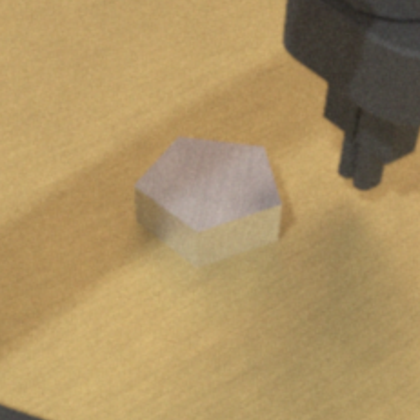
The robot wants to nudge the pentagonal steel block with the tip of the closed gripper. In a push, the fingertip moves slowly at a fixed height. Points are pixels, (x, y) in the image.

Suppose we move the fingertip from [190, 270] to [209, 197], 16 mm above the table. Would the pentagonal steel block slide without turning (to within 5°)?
Yes.
